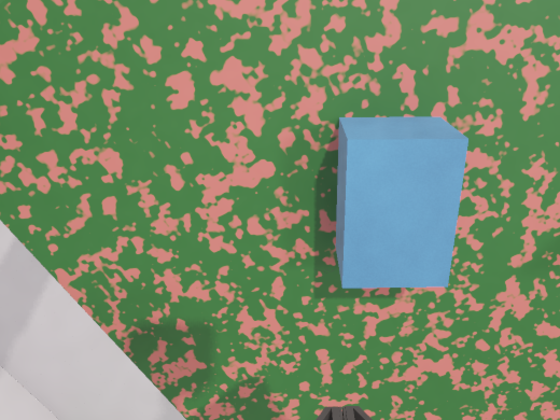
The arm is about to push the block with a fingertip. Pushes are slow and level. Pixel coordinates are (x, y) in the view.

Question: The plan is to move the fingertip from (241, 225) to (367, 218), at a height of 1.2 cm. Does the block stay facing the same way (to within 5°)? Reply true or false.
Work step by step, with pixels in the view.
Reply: In the view, it goes mostly right.
The center of mass is at (392, 200). Projected to the push's height, it's at (389, 194).
The push's line passes below the center of mass.
Pushing right, below the center of mass, turns it counterclockwise.
Answer: false
